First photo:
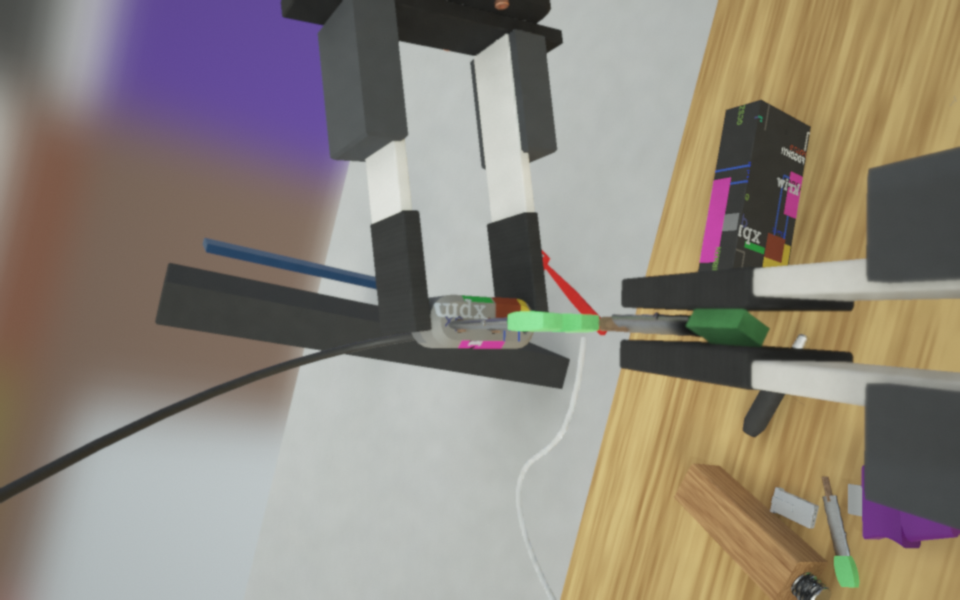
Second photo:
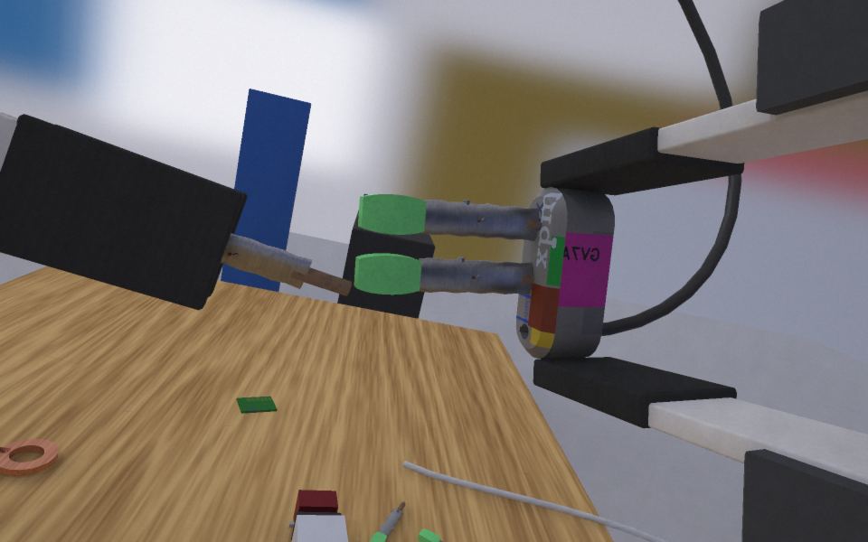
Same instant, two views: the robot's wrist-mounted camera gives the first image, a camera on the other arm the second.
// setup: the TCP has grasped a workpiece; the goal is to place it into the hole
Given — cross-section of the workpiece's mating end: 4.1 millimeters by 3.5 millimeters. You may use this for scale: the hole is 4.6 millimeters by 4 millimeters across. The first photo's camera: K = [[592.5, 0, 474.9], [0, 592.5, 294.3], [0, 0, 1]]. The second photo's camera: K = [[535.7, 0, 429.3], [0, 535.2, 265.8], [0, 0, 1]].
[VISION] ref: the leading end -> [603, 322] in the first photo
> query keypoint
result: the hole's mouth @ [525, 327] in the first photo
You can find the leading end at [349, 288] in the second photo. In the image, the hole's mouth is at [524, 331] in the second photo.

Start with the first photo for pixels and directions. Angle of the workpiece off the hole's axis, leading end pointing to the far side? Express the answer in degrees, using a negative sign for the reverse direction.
17
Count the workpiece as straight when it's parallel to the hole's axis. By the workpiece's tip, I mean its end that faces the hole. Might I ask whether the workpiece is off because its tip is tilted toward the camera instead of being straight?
No
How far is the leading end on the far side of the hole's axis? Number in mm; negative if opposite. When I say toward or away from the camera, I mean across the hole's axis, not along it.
-10.0
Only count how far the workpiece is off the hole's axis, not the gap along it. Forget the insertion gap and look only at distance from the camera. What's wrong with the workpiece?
Too close to the camera.
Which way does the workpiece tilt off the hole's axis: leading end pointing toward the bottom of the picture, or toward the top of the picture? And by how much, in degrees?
Up, 2°
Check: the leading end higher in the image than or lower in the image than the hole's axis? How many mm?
Higher, 0.5 mm
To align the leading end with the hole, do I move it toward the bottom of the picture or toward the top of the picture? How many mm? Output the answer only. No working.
Down, 0.5 mm
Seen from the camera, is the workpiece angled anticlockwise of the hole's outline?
No
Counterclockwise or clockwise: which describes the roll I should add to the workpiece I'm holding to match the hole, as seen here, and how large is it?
Counterclockwise, 29°.
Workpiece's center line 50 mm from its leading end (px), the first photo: [735, 327]
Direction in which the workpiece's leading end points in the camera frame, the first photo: [-0.31, 0.03, 0.95]
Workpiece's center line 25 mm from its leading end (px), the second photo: [238, 252]
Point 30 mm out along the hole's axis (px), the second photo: [413, 331]
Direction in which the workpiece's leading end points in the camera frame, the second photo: [0.90, 0.33, 0.30]
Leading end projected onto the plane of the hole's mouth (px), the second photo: [528, 293]
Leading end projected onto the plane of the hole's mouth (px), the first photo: [502, 326]
